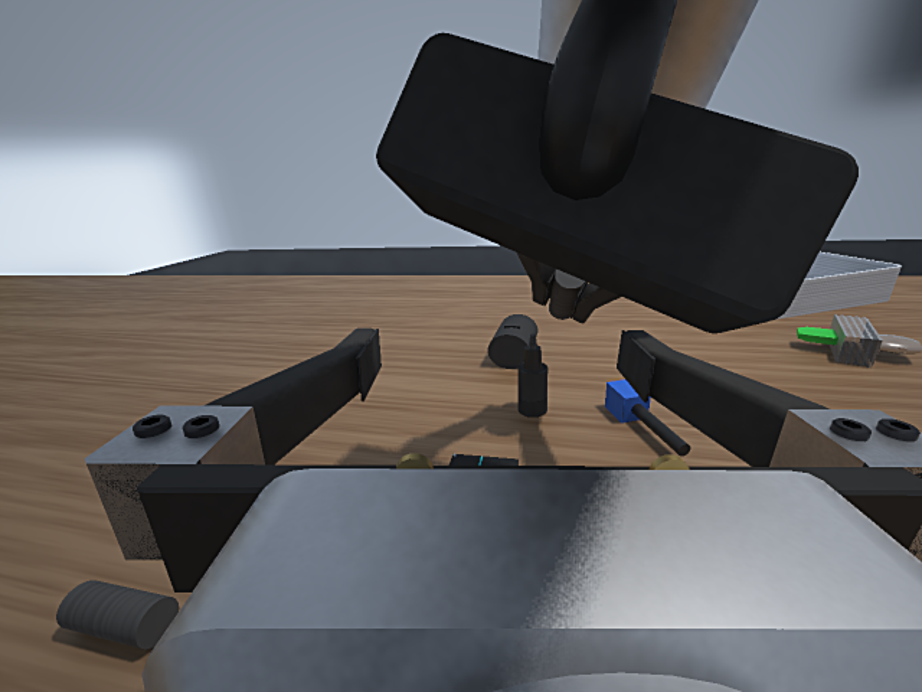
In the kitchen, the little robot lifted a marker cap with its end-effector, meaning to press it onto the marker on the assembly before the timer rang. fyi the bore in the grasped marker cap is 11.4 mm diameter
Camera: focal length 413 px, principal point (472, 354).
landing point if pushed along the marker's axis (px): (560, 332)
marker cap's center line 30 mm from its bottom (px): (569, 278)
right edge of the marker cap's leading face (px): (575, 308)
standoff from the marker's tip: 14.4 mm
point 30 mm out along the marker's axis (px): (533, 282)
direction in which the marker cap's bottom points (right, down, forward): [0.08, 0.36, 0.93]
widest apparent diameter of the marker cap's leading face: 27 px
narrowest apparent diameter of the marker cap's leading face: 23 px
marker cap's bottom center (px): (561, 308)
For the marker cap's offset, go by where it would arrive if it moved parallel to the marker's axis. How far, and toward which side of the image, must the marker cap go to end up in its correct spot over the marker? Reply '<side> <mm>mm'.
left 15.5mm
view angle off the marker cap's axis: 29°
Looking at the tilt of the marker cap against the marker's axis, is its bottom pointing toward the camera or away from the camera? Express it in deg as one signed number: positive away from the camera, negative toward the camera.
44
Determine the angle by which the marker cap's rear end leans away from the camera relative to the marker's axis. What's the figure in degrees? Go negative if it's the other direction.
-44
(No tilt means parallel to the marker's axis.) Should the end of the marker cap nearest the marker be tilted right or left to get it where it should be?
right
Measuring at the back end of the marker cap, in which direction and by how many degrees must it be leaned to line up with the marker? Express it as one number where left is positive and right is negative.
+5°
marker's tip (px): (532, 334)
